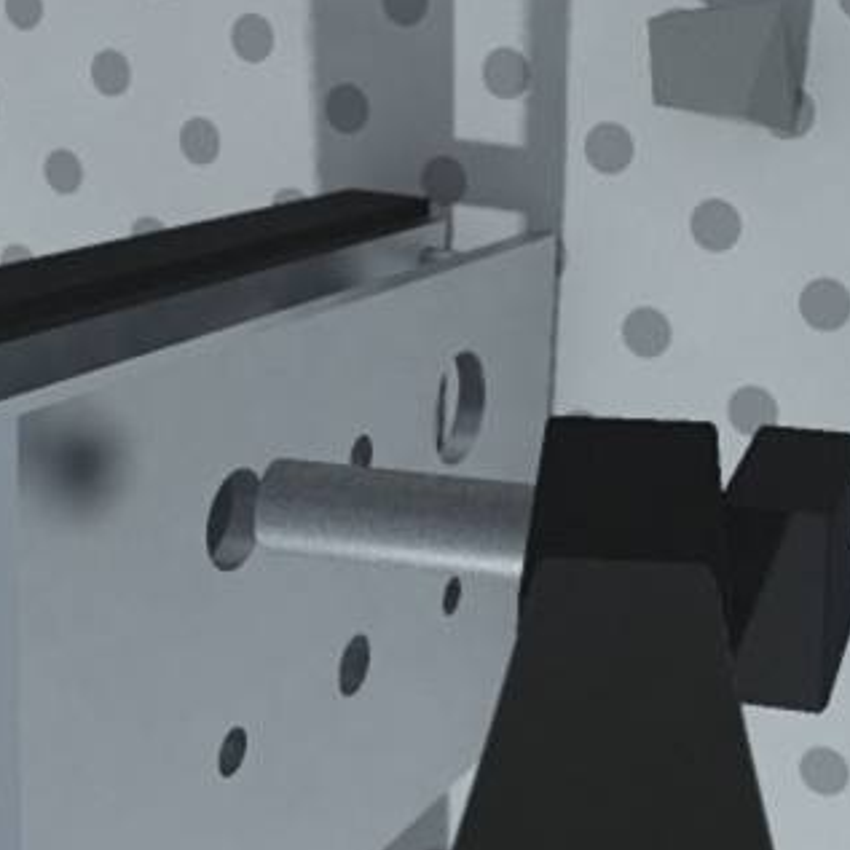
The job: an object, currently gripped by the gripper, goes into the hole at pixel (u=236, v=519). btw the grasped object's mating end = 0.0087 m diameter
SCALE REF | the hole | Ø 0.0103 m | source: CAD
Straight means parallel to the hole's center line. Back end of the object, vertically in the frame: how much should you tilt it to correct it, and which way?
4°, down

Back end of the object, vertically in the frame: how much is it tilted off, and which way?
4°, up

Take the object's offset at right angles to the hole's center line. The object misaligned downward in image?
No

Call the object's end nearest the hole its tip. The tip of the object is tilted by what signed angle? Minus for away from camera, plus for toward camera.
+5°

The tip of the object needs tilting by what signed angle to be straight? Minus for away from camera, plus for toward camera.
-5°

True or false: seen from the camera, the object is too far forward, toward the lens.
True
